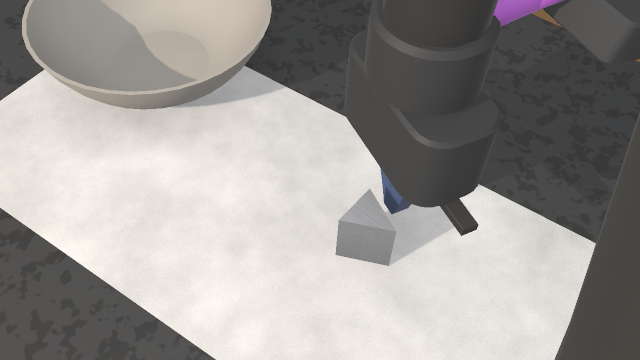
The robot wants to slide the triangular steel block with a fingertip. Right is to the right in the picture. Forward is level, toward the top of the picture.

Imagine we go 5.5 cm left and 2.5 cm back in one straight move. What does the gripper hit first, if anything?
The triangular steel block
